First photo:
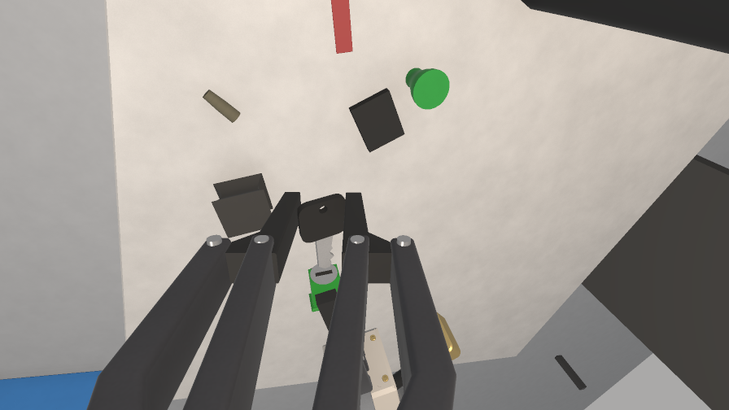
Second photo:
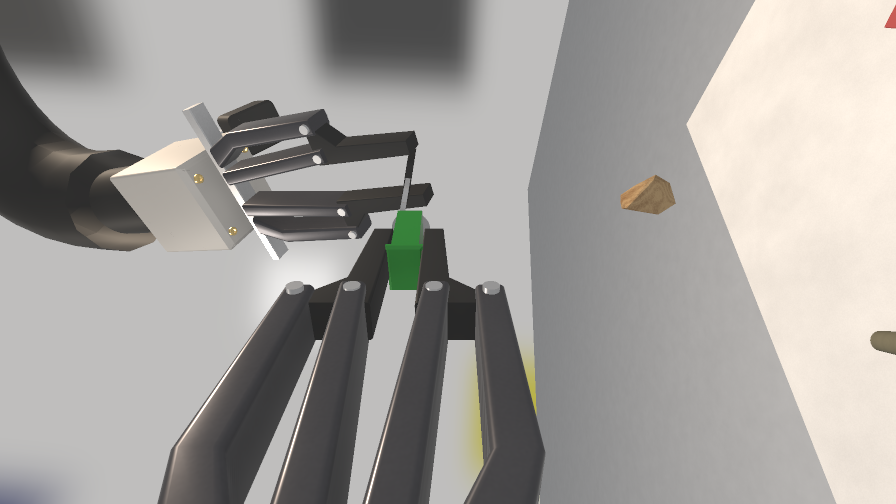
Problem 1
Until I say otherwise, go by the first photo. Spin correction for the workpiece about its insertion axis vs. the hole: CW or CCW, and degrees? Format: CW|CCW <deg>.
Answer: CW 11
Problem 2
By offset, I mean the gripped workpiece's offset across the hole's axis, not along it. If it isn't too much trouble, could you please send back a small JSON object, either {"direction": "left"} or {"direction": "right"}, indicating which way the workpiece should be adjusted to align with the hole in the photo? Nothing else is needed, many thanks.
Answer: {"direction": "left"}
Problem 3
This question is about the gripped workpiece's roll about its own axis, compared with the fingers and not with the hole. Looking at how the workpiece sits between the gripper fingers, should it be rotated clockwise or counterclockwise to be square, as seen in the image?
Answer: Clockwise
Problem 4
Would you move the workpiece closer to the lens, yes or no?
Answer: No
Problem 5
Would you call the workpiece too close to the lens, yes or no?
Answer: Yes
